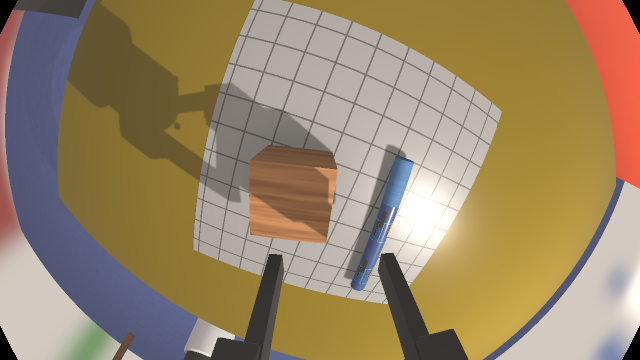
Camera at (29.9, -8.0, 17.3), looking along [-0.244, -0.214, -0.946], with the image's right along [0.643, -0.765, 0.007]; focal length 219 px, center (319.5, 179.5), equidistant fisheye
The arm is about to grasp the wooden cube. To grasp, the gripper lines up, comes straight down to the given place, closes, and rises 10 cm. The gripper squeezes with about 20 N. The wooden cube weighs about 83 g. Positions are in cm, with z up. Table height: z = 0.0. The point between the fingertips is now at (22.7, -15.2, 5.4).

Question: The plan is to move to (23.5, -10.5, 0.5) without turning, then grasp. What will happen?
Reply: It's held firmly, and lifts cleanly.

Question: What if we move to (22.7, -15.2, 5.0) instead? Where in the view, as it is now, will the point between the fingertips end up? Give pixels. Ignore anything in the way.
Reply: (331, 259)

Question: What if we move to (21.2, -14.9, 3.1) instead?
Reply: (315, 253)

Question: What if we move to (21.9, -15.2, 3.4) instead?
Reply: (324, 252)

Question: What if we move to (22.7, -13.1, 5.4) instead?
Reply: (308, 248)
